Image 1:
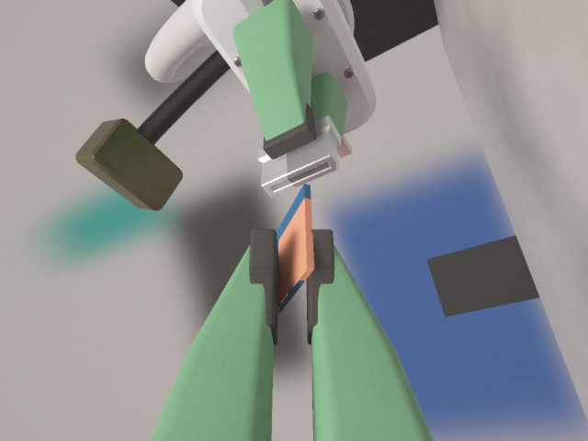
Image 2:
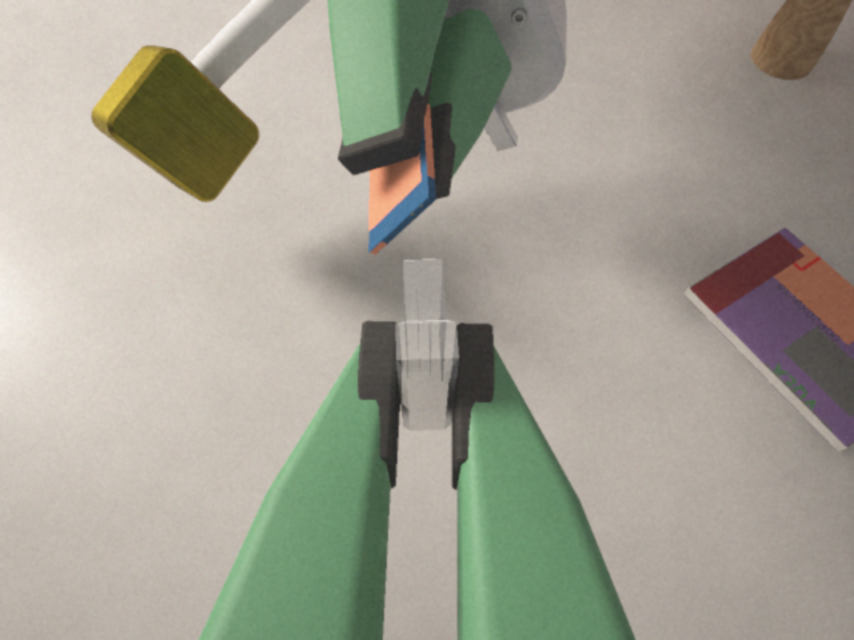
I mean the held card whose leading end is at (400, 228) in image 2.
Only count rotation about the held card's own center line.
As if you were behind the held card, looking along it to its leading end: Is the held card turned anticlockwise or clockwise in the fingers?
clockwise
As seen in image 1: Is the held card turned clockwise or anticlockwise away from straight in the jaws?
clockwise
